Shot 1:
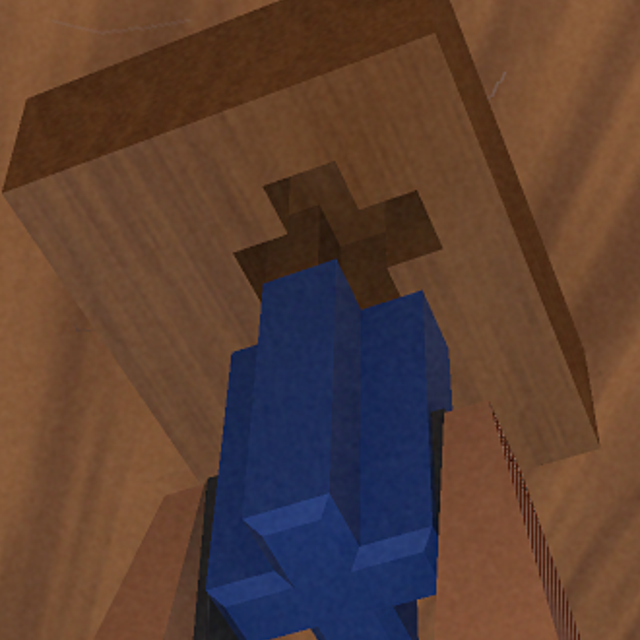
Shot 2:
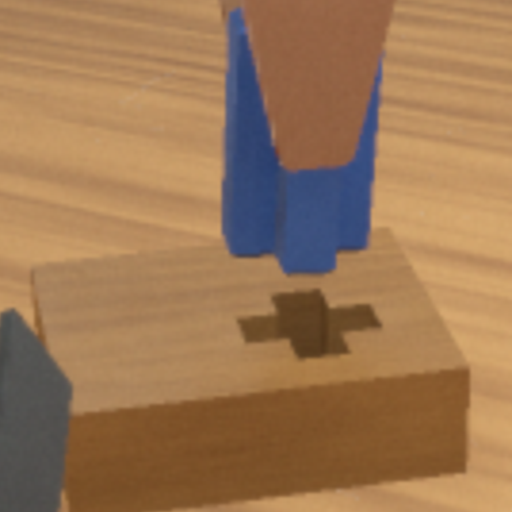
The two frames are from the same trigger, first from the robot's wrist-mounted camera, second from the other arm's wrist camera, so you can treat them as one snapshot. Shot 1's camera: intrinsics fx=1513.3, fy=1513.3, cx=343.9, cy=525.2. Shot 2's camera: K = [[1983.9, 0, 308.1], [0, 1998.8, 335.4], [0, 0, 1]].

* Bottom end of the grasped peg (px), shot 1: [340, 343]
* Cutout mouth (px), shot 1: [337, 251]
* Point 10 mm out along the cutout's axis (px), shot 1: [337, 315]
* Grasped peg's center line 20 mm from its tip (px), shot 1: [336, 484]
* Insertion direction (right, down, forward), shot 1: [0.00, -0.73, 0.68]
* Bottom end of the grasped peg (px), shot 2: [293, 247]
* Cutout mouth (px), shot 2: [309, 323]
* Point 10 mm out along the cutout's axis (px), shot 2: [308, 258]
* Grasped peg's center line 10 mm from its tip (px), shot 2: [297, 180]
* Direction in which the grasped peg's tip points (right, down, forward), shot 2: [-0.05, 0.88, 0.48]
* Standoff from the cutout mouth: 11.7 mm
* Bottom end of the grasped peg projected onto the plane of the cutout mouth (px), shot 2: [294, 322]
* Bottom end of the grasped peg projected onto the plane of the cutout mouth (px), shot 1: [340, 266]
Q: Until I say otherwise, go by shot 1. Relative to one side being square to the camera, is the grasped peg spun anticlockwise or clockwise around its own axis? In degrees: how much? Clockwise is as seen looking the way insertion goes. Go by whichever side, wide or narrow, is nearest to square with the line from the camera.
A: 23° anticlockwise
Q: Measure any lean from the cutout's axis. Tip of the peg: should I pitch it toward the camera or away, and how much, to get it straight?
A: Toward, 4°
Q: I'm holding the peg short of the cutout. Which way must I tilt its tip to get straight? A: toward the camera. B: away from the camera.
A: A
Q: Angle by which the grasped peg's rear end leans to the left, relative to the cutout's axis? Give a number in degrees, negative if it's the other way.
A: 1
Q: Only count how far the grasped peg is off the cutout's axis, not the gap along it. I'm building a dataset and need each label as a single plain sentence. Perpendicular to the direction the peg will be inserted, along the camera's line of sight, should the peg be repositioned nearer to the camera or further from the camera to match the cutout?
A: It should be repositioned nearer to the camera.
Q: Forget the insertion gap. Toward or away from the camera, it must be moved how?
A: Toward the camera
